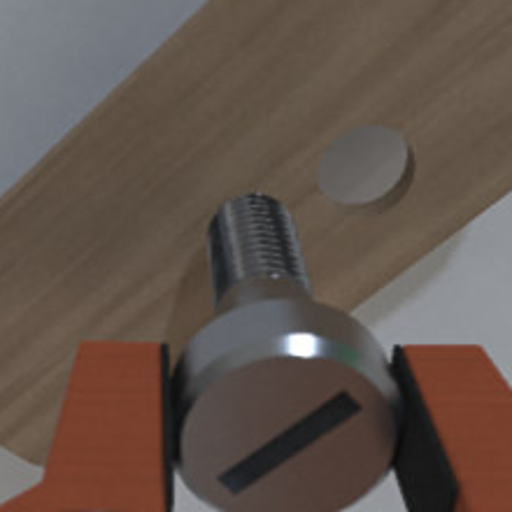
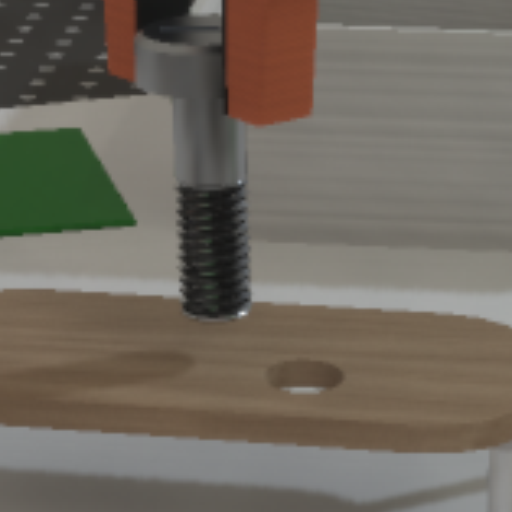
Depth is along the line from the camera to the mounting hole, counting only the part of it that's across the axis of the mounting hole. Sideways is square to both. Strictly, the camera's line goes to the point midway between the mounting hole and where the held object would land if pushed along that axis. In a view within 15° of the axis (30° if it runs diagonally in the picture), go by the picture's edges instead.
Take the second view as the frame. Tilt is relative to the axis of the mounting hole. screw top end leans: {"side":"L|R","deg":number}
{"side":"L","deg":2}

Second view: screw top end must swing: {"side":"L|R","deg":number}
{"side":"R","deg":2}

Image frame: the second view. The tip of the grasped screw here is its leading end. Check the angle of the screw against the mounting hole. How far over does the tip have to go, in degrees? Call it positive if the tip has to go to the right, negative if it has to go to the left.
-2°

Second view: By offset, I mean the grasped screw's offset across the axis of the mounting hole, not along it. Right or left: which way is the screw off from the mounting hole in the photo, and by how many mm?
Left, 14.1 mm

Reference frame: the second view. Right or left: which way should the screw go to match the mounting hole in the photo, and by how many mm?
Right, 14.1 mm

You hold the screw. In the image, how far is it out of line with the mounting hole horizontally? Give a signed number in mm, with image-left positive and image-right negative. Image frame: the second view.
+14.1 mm

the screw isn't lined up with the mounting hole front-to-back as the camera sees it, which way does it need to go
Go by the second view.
forward, toward the camera

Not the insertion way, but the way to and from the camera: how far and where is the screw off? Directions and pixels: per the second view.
9.5 mm too far from the camera

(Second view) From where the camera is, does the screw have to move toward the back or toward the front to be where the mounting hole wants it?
front
